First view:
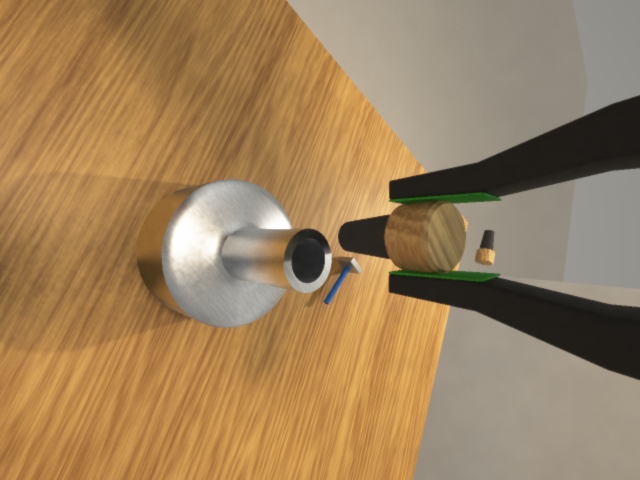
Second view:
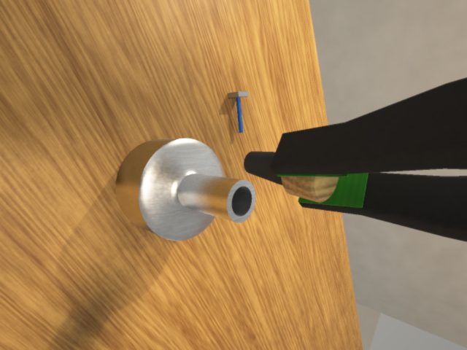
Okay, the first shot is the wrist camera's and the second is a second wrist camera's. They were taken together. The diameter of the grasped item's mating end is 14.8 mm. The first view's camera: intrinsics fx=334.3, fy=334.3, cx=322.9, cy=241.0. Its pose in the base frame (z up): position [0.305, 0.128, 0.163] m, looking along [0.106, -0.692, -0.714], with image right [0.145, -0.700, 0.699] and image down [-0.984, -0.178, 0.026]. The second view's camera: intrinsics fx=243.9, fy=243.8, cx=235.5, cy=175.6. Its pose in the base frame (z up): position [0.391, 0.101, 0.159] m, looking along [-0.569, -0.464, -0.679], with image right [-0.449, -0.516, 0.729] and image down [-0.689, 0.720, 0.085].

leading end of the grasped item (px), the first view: (349, 236)
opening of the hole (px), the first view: (309, 260)
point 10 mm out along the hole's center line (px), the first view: (329, 262)
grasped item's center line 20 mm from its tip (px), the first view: (390, 236)
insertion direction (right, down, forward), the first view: [-0.70, -0.03, 0.71]
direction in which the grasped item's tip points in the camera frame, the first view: [-0.61, -0.01, 0.80]
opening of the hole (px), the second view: (242, 201)
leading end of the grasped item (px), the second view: (251, 162)
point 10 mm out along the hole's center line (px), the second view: (257, 204)
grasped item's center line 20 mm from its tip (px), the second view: (283, 168)
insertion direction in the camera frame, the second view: [-0.73, -0.09, 0.68]
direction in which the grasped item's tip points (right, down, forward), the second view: [-0.66, -0.18, 0.73]
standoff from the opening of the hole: 2.1 mm
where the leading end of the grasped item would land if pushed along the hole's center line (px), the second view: (248, 162)
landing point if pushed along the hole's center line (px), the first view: (345, 236)

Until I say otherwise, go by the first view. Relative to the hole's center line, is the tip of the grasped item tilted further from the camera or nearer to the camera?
further

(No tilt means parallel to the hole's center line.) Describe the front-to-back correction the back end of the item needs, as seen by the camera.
Leaning away from the camera

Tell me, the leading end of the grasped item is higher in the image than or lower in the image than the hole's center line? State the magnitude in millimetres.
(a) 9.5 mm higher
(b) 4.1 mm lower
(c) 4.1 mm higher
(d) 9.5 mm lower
a

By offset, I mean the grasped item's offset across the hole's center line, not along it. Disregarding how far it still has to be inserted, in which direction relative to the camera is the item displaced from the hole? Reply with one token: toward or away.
away

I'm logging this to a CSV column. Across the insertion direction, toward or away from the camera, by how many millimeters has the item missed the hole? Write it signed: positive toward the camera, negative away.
-18.0
